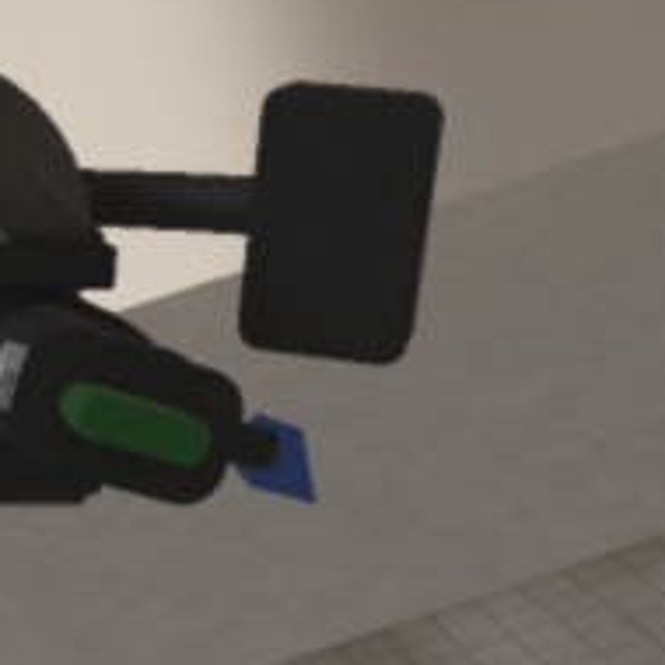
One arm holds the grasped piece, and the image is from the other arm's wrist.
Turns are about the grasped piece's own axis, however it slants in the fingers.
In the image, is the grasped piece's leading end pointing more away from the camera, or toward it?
Toward
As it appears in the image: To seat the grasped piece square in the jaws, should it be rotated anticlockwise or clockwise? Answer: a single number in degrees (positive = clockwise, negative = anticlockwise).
-15
